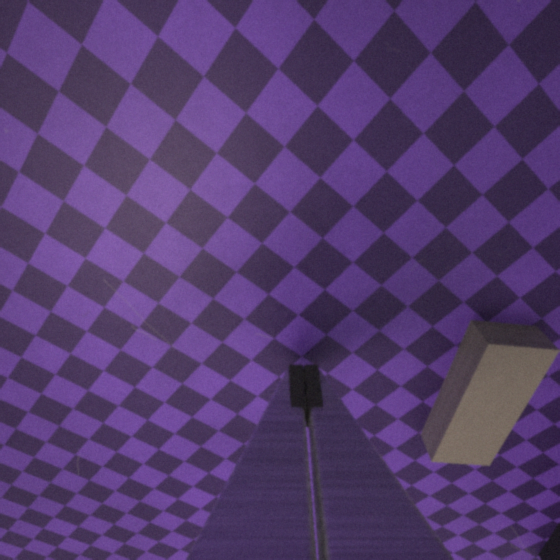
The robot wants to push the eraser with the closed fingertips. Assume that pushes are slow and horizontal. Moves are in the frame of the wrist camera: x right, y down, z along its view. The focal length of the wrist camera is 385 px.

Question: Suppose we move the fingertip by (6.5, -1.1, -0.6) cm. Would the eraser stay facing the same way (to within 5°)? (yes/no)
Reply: no
